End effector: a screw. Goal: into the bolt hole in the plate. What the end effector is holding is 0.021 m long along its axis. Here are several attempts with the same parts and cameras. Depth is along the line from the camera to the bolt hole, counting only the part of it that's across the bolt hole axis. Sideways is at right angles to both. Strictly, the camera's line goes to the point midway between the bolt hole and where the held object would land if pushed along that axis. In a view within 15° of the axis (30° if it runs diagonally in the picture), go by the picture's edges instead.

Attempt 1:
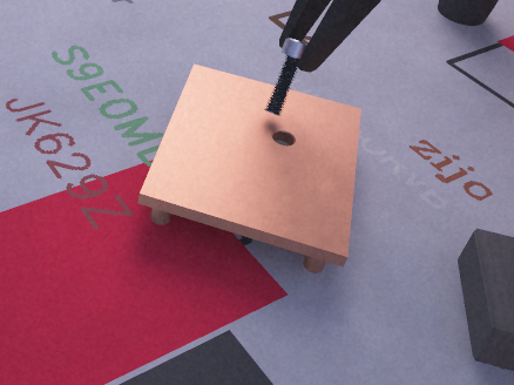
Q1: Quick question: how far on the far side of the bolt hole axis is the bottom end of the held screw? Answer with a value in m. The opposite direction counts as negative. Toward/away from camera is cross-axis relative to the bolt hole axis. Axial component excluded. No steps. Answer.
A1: +0.006
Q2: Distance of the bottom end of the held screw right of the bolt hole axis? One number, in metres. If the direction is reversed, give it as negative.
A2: -0.005
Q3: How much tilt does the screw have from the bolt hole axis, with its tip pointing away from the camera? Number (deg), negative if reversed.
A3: -33
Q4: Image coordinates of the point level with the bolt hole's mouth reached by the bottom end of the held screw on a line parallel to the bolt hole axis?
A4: (270, 120)

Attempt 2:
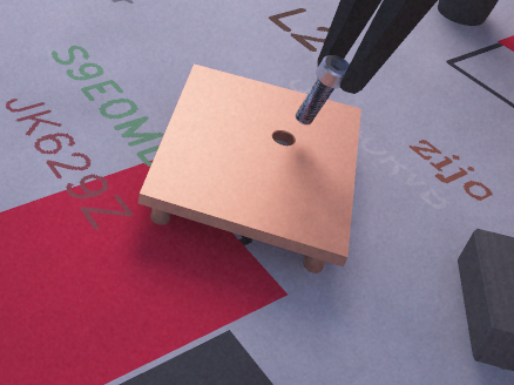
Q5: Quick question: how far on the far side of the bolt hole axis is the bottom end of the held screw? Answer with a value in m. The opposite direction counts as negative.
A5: +0.003
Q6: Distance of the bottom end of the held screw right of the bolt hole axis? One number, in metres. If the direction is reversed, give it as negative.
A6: +0.003
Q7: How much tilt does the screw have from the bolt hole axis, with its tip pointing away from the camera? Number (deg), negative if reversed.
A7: +6
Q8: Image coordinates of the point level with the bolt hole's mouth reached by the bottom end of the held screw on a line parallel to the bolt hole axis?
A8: (297, 135)

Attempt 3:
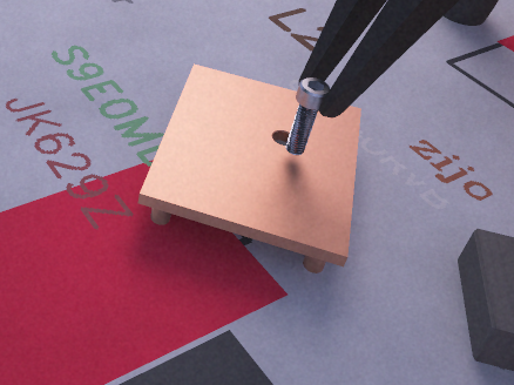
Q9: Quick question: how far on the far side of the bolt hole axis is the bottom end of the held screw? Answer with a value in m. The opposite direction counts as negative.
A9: -0.007
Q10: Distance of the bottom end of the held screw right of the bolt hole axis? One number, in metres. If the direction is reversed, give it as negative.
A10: +0.004
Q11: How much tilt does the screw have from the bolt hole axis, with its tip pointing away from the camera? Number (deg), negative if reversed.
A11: 0
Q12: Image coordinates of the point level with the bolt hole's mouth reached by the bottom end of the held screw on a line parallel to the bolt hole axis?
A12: (292, 156)

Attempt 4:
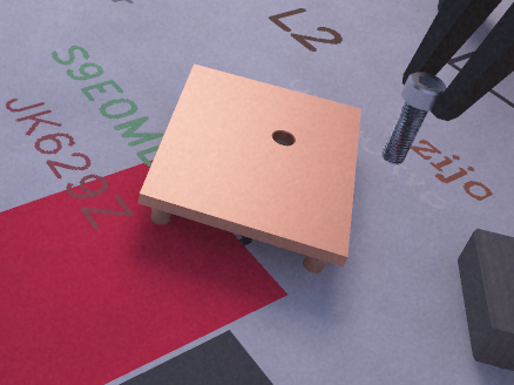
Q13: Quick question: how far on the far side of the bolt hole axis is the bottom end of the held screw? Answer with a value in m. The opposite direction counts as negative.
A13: -0.024
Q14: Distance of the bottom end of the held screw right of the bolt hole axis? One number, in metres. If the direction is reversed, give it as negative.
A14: +0.025
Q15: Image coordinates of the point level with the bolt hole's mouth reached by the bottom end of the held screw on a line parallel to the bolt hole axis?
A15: (359, 231)

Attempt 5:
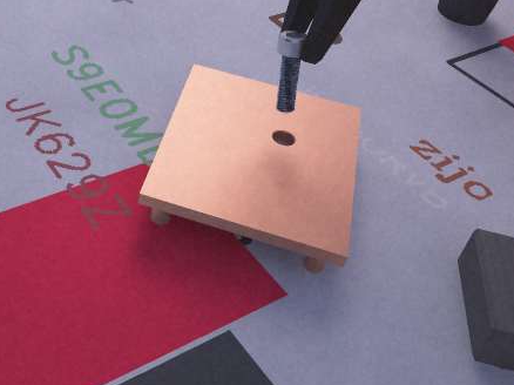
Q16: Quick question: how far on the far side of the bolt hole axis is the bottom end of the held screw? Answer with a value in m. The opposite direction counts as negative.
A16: 0.000
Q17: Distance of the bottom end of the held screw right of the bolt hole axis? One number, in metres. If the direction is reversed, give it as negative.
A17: -0.002
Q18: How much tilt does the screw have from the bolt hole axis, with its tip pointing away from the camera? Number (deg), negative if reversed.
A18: -9
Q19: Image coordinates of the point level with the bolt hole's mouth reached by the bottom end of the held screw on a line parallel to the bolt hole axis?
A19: (277, 135)

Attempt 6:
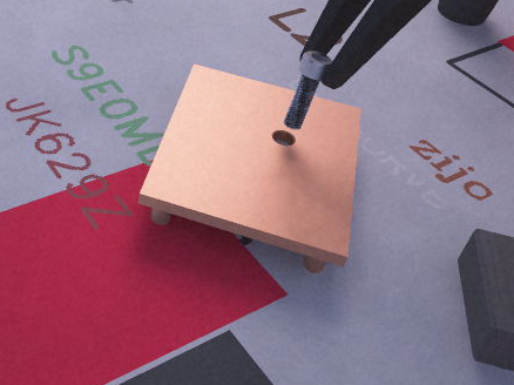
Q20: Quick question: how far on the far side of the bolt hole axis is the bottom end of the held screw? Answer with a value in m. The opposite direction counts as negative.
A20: 0.000
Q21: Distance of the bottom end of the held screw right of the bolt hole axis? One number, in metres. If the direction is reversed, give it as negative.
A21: +0.001
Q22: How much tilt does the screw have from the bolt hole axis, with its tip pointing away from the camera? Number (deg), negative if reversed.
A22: -8
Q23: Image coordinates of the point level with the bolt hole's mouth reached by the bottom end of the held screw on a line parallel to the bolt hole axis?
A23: (287, 138)

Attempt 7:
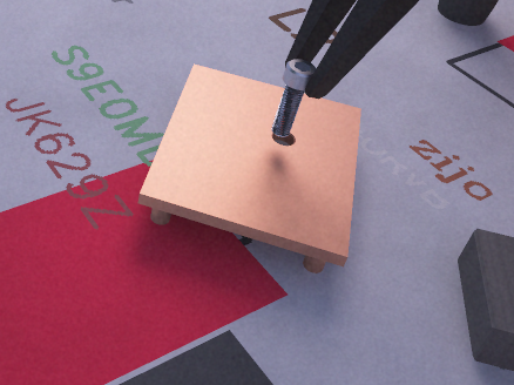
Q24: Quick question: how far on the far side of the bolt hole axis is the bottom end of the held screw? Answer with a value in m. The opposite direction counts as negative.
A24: -0.004
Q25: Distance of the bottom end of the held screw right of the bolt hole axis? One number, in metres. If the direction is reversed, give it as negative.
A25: -0.001
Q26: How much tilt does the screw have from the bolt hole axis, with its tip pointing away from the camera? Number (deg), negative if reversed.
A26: -2
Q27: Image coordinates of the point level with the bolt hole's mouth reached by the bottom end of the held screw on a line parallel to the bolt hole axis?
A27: (275, 145)
